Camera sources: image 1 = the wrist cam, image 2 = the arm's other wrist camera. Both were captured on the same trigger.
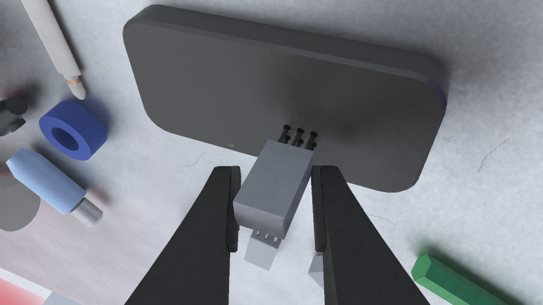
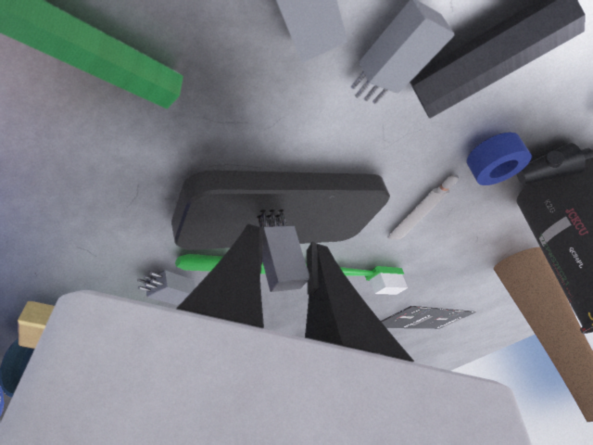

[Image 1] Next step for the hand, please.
It's lined up and straight, so push it straight in.

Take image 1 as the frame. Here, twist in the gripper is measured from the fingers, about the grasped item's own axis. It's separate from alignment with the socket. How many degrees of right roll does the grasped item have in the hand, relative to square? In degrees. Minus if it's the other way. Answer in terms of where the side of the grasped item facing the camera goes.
0
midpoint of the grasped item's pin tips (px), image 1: [298, 139]
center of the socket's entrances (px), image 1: [300, 136]
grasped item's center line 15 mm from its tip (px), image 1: [278, 181]
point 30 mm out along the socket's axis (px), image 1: [254, 229]
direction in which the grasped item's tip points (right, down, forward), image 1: [0.36, -0.67, 0.65]
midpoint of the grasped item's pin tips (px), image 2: [270, 216]
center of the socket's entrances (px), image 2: [270, 213]
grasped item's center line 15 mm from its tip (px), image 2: [281, 253]
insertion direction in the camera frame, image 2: [-0.27, -0.85, 0.46]
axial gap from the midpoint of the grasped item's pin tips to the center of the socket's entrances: 0.1 cm
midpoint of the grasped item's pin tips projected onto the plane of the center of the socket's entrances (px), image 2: [270, 213]
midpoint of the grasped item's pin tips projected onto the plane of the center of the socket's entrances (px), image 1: [300, 136]
